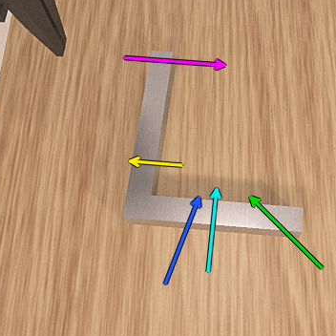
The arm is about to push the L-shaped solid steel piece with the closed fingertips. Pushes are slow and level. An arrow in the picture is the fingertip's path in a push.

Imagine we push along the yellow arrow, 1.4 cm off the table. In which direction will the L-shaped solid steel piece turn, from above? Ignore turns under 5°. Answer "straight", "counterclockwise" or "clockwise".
straight
